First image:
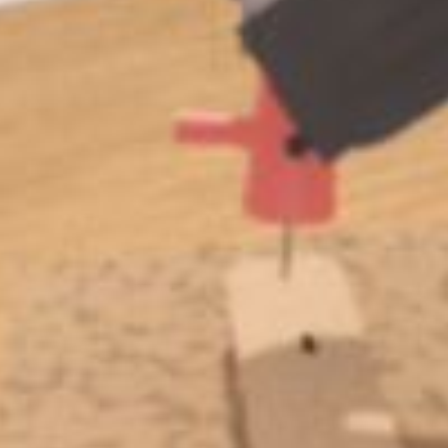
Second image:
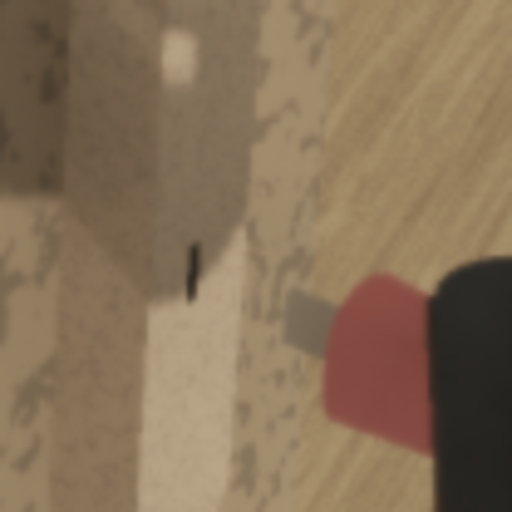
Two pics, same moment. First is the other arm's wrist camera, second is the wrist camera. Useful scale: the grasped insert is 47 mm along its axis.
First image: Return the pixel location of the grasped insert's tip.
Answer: (283, 272)

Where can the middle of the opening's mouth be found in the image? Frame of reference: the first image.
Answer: (308, 343)

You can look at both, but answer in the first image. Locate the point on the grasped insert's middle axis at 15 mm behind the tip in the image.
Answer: (291, 157)

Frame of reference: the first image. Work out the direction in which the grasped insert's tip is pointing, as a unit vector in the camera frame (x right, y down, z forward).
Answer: [-0.08, 0.86, 0.50]

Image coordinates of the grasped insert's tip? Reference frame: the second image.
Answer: (287, 314)

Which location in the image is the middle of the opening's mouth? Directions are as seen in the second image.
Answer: (193, 272)

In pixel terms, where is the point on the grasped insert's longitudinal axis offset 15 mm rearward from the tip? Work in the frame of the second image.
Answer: (418, 372)

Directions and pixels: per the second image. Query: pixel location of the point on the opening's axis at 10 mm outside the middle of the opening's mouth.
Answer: (285, 303)

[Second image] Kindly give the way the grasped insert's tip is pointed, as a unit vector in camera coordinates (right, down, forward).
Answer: [-0.79, -0.23, 0.57]

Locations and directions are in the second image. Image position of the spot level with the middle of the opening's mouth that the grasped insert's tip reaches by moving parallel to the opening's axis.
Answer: (205, 286)

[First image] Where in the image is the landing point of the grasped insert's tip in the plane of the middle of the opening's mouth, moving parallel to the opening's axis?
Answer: (289, 337)

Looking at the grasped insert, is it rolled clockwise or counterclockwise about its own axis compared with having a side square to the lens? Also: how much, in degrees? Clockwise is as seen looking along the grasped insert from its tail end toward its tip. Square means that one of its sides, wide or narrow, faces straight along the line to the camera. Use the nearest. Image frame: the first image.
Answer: Can't tell exactly from this view: probably between 10 deg clockwise and 40 deg counterclockwise. A closer look or another angle would help.

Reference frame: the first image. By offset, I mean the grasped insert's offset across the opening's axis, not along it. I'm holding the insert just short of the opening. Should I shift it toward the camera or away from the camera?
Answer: I should shift it toward the camera.

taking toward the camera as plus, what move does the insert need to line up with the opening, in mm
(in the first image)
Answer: +2 mm

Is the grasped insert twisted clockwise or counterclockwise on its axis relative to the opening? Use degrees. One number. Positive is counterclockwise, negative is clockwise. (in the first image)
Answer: -3

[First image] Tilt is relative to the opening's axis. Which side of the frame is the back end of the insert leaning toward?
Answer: Right

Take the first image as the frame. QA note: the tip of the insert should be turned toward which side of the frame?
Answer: Right
